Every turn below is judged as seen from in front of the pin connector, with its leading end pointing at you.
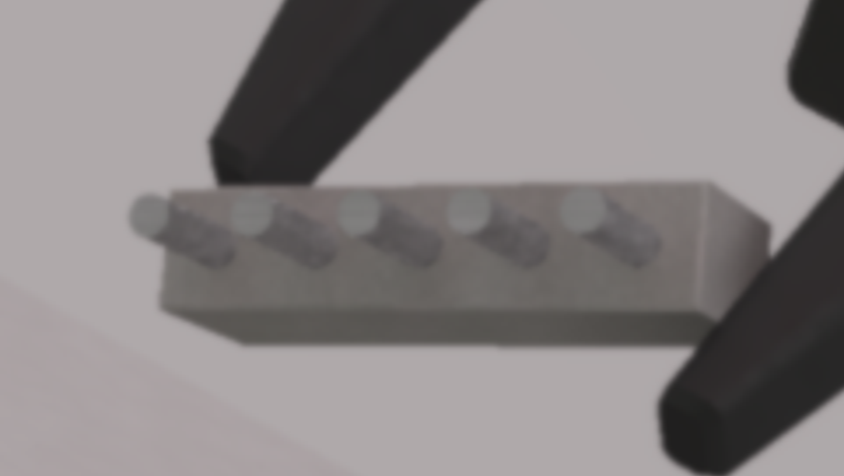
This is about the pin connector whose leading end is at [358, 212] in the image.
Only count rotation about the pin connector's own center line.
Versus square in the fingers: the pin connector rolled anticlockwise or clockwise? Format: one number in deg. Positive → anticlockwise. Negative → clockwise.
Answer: 26
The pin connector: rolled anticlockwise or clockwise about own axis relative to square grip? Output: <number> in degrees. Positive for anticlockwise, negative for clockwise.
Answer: 26
